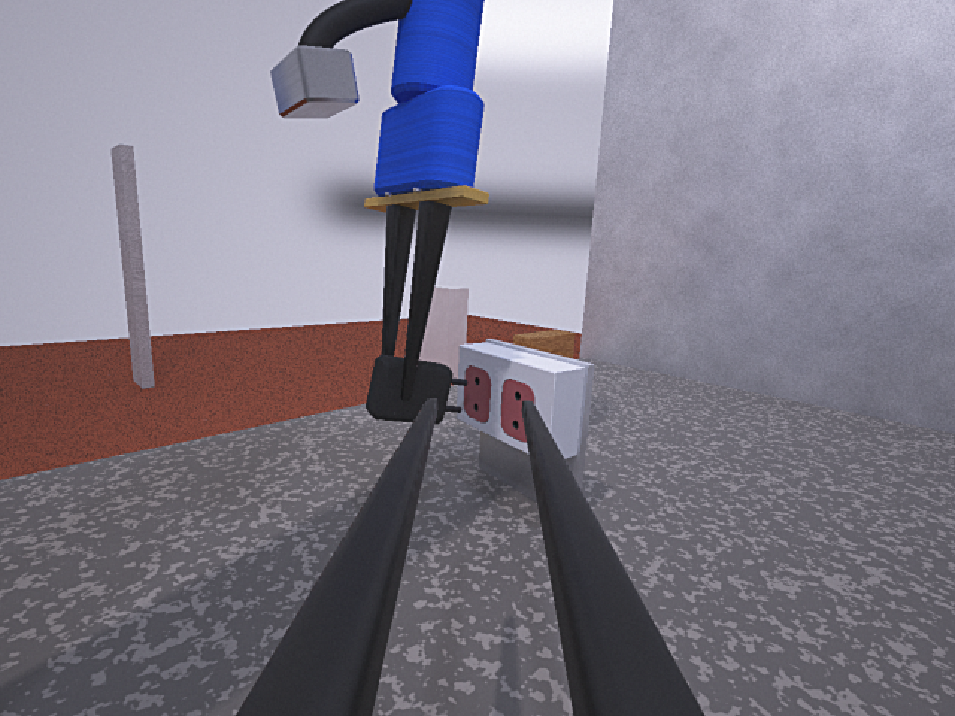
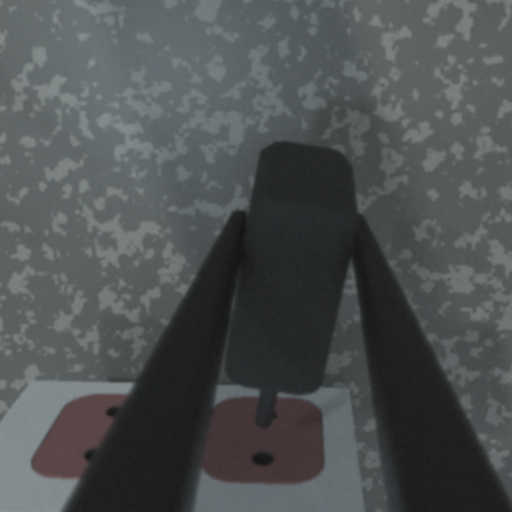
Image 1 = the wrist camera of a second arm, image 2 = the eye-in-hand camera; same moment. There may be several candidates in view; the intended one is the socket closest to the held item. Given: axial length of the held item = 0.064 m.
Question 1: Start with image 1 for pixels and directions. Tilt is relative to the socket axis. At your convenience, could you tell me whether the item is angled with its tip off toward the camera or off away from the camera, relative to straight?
Toward
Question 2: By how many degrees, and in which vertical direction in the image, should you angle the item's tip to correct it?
14° up
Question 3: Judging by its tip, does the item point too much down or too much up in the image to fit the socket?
down
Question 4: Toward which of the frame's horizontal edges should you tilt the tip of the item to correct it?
Toward the top edge
